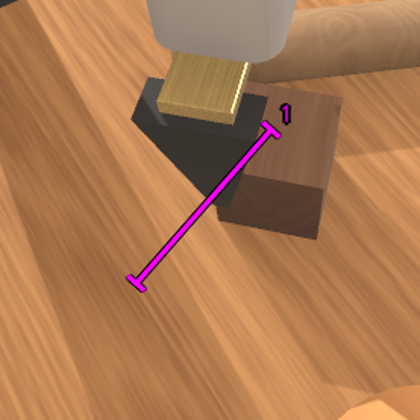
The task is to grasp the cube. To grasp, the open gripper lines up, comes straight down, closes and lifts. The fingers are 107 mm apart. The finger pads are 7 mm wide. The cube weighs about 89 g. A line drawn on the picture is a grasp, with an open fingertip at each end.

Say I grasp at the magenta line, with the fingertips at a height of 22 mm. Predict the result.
A finger hits the cube on the way in.
